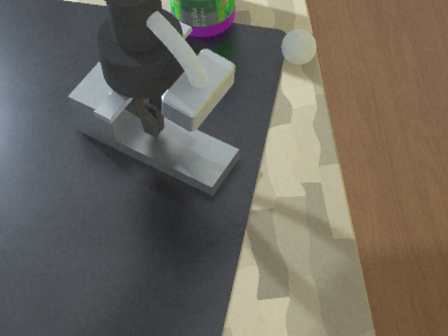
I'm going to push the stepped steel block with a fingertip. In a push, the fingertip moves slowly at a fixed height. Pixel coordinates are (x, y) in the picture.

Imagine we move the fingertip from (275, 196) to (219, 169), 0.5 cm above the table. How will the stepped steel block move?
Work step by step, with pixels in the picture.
In the picture, it goes mostly left.
The center of mass is at (134, 122). Projected to the push's height, it's at (136, 131).
The push's line passes through the center of mass.
Pushing left, through the center of mass, slides it with almost no turn.
Answer: It slides along with almost no turn.
